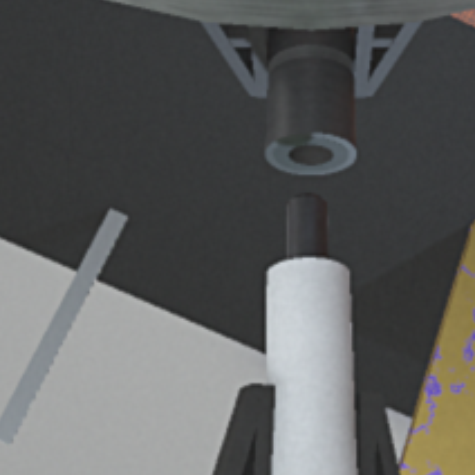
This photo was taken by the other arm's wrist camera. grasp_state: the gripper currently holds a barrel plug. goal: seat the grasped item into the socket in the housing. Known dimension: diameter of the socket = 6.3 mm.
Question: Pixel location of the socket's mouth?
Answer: (310, 155)
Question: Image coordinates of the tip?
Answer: (307, 199)
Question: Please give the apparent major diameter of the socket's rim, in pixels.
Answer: 45 px
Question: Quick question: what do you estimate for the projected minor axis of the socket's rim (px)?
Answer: 21 px
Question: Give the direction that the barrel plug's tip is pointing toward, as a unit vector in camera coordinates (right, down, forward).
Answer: [-0.02, -0.87, 0.49]
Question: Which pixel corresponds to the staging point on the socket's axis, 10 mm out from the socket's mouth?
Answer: (310, 221)
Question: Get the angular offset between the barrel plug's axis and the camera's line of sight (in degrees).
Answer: 63°
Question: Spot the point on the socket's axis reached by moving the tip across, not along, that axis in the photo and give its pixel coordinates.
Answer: (310, 193)
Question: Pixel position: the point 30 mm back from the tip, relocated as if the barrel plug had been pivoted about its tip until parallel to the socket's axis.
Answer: (305, 423)
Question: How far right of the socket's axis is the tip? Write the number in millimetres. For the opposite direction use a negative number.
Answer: -0.5
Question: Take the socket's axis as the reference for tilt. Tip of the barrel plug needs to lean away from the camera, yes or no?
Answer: No
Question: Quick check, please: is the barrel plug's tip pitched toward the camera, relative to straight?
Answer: No
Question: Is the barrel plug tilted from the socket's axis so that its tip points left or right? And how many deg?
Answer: left, 1°
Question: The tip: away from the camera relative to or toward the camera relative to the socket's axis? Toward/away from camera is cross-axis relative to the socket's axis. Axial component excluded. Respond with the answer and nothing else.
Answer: away
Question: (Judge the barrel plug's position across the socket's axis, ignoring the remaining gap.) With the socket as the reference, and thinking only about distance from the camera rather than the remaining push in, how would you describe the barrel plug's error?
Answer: Further from the camera than the target
